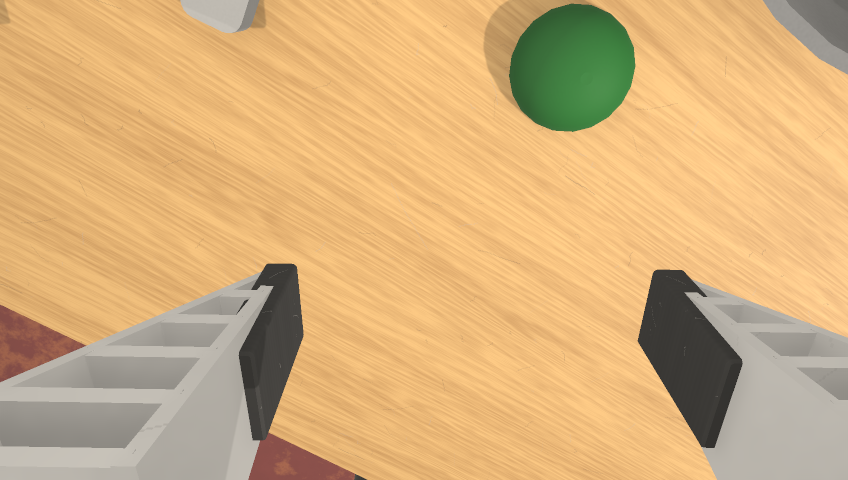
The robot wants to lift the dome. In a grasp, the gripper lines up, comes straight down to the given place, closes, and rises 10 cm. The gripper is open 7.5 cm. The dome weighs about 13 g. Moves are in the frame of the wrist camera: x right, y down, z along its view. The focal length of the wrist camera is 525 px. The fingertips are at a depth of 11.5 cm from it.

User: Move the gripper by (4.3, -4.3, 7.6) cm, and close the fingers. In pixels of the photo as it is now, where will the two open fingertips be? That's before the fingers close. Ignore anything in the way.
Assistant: (469, 158) and (676, 161)

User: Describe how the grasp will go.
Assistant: The fingers miss it, and close on air.

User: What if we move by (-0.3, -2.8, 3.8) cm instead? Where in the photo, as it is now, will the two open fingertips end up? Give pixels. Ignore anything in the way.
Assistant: (320, 188) and (577, 192)

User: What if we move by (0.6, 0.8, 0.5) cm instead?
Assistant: (333, 333) and (663, 338)

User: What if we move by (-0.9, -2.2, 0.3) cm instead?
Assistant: (266, 200) and (600, 205)

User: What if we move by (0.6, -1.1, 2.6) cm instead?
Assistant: (345, 249) and (624, 254)

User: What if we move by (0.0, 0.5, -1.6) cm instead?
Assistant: (281, 338) and (679, 345)

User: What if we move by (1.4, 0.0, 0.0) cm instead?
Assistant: (366, 301) and (709, 306)
